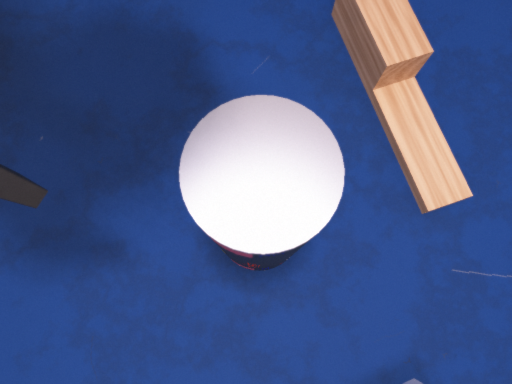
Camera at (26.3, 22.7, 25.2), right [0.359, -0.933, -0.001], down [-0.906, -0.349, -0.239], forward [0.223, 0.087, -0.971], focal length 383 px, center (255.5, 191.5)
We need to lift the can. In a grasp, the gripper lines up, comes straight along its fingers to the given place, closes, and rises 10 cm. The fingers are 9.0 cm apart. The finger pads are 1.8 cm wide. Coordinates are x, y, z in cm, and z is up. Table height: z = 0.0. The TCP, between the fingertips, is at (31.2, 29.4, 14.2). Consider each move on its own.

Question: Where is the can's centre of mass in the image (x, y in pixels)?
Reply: (259, 210)

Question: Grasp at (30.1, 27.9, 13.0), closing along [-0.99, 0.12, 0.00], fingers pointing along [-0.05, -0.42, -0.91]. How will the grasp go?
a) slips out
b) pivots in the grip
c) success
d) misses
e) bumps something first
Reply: d

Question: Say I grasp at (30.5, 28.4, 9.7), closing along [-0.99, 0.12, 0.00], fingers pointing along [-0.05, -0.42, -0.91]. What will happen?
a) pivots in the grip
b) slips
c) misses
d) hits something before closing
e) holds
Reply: c
